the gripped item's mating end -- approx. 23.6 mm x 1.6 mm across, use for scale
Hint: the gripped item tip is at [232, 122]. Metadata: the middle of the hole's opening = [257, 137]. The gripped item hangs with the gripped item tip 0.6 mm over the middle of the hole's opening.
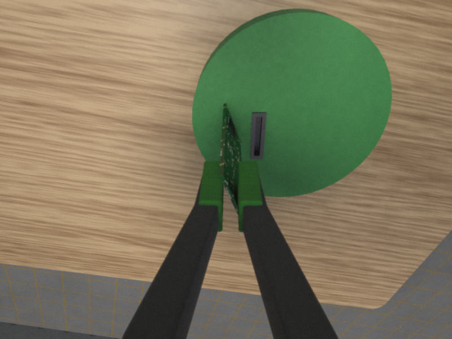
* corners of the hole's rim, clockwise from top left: [256, 116], [262, 116], [259, 156], [253, 155]
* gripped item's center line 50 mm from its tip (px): [232, 174]
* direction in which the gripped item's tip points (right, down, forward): [0.02, -0.57, 0.82]
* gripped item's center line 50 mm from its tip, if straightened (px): [232, 174]
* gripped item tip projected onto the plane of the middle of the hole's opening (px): [232, 121]

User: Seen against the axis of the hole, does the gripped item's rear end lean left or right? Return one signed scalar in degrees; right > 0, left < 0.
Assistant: 0

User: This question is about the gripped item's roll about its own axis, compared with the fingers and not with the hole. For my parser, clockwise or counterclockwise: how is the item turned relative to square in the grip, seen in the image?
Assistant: counterclockwise

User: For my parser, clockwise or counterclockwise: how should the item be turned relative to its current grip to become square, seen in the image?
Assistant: clockwise

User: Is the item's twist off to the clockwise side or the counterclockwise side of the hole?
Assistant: counterclockwise

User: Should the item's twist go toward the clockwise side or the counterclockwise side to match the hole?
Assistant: clockwise

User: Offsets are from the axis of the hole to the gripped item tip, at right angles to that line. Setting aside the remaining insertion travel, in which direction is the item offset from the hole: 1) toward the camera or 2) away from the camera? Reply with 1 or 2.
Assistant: 1
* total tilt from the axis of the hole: 0°
